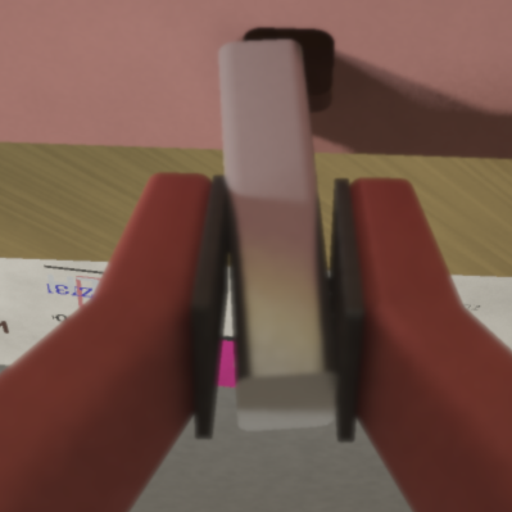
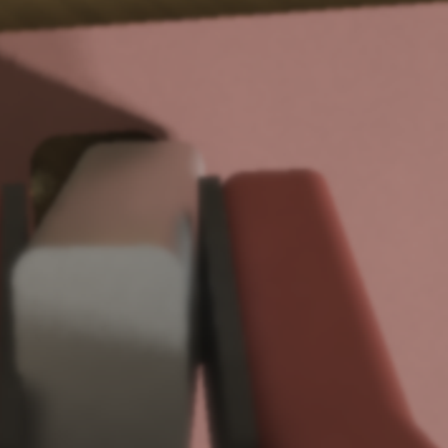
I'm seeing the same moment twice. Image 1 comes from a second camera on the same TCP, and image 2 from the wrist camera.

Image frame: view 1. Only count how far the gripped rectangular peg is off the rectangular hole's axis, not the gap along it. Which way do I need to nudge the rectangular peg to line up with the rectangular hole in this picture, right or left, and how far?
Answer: Right, 3.4 mm
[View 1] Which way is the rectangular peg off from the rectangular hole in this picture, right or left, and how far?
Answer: Left, 3.4 mm
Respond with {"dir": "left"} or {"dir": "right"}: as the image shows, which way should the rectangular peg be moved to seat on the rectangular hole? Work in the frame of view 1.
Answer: {"dir": "right"}
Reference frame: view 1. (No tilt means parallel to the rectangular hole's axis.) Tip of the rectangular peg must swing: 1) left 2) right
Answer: 2
